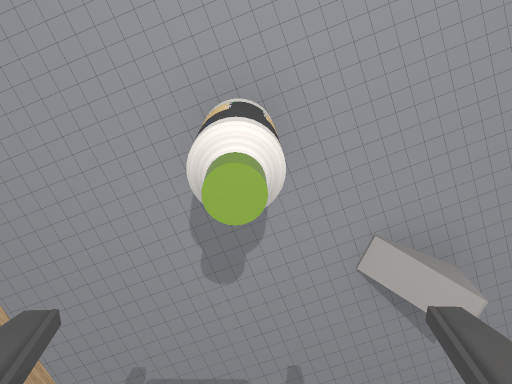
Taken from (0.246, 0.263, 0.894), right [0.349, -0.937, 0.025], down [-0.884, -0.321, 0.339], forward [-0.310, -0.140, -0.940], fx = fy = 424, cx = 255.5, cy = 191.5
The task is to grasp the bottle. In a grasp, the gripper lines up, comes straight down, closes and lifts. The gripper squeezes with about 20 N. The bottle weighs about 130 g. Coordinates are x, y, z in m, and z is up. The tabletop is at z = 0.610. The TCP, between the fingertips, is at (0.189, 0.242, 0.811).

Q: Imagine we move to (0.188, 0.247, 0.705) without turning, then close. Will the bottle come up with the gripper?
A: Yes
